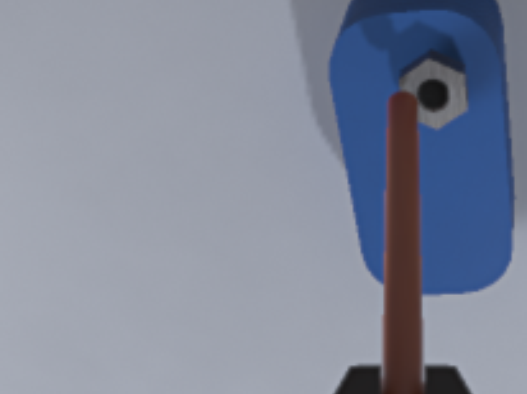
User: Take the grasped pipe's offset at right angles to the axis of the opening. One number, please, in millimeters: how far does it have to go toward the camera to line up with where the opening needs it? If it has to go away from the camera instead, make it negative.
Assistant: +1.4 mm
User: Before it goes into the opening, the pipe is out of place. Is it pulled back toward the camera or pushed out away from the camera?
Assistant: Pushed out
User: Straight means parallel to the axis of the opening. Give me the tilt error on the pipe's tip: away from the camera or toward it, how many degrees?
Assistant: Toward the camera, 2°
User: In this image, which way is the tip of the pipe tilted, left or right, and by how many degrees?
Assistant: Left, 6 degrees
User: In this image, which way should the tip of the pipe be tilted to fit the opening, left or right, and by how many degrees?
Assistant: Right, 6 degrees
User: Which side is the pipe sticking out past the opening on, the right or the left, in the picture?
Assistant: left
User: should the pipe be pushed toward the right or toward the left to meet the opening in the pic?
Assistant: toward the right
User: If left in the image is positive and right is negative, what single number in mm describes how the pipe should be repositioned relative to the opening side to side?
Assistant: -5.4 mm
